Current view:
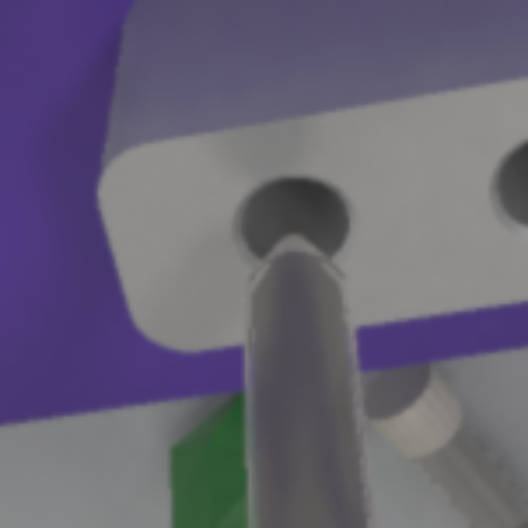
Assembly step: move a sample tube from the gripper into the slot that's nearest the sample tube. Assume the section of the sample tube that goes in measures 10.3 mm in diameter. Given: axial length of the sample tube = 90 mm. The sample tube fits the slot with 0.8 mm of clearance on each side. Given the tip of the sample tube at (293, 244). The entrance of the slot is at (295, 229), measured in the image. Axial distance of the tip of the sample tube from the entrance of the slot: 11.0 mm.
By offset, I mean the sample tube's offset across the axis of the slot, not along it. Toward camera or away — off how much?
5.1 mm toward the camera.

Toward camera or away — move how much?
5.1 mm away from the camera.

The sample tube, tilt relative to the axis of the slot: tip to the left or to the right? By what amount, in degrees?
left, 1 degree

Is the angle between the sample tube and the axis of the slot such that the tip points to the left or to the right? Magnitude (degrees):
left, 1 degree
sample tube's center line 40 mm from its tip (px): (311, 510)
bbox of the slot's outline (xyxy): [240, 182, 350, 275]
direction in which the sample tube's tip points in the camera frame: [0.00, -0.61, 0.79]
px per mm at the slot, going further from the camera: 7.8
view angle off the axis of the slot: 32 degrees
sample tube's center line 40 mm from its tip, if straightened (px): (302, 510)
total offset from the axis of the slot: 5.1 mm
